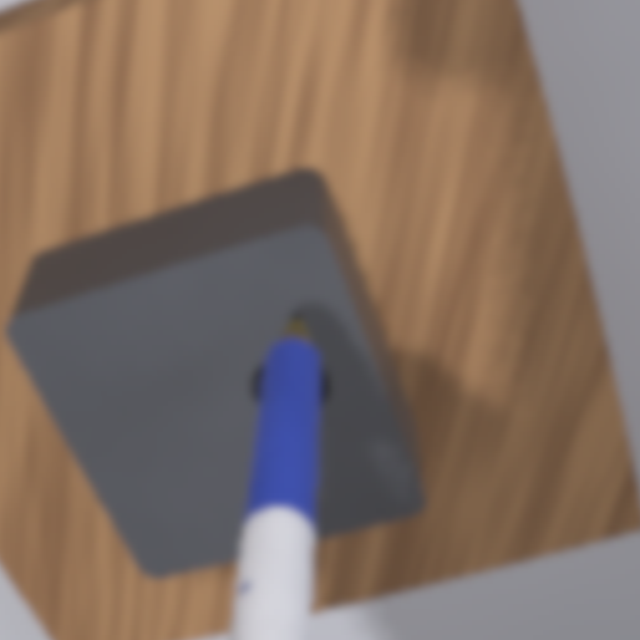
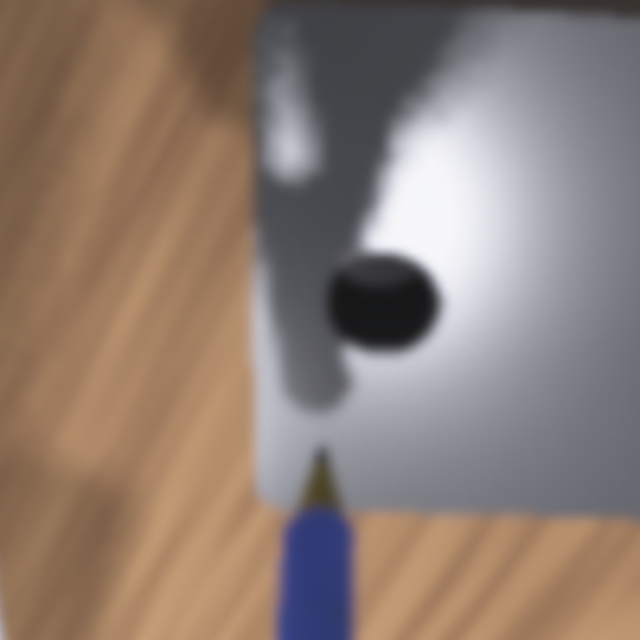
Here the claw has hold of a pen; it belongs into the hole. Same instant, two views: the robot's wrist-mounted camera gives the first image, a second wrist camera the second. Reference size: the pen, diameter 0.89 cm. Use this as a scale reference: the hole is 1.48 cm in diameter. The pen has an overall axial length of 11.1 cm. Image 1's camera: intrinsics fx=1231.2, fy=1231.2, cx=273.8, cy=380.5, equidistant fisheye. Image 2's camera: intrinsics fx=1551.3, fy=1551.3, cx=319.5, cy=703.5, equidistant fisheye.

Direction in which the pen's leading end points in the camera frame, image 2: [0.02, -0.72, 0.70]
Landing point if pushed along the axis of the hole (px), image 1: (297, 297)
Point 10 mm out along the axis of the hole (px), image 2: (386, 338)
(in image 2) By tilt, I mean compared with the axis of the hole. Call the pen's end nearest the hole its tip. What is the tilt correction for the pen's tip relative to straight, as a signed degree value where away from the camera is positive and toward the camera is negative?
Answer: +7°
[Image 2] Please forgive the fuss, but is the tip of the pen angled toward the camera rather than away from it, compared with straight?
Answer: Yes
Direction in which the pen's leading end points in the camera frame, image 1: [0.05, -0.48, 0.88]
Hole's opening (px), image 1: (291, 386)
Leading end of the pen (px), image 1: (297, 314)
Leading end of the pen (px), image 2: (322, 446)
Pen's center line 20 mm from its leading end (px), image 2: (318, 548)
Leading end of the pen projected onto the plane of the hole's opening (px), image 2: (323, 425)
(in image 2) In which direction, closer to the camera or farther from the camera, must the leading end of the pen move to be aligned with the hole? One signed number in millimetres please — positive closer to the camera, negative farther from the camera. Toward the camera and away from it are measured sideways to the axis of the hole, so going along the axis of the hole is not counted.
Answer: 17
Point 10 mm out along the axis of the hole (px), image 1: (290, 419)
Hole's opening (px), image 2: (384, 303)
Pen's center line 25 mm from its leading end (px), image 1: (291, 384)
